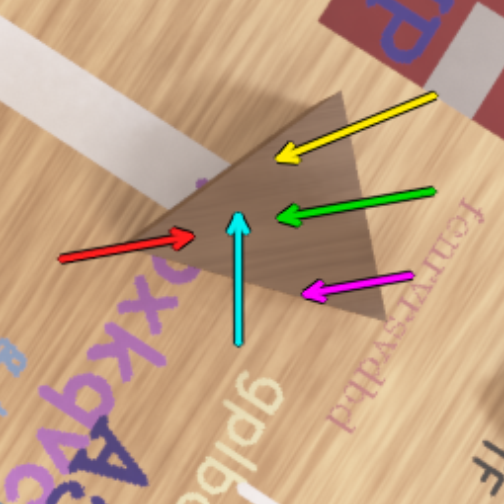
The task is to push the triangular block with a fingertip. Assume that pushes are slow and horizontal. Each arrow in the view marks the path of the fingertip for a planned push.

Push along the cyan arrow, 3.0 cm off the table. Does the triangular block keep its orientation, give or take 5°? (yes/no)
no
